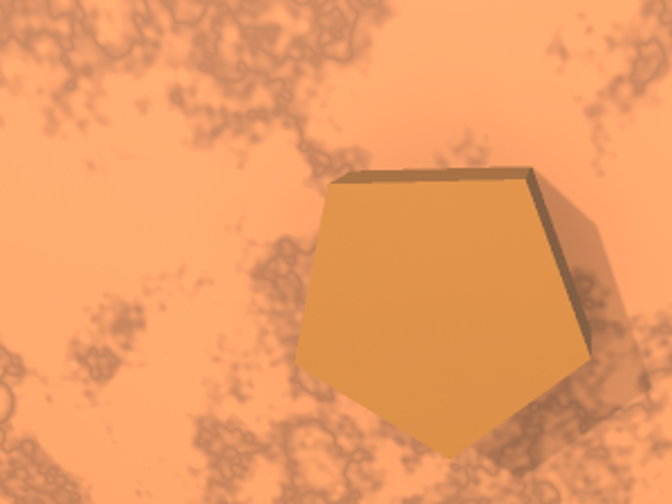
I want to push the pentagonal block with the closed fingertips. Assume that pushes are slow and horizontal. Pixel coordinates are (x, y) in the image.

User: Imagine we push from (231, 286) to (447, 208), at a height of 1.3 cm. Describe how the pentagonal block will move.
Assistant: It slides, and turns clockwise by about 30° (seen from above).

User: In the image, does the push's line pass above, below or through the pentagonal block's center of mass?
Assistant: Above it

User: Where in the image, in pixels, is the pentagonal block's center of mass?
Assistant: (444, 302)

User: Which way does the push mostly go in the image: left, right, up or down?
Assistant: right
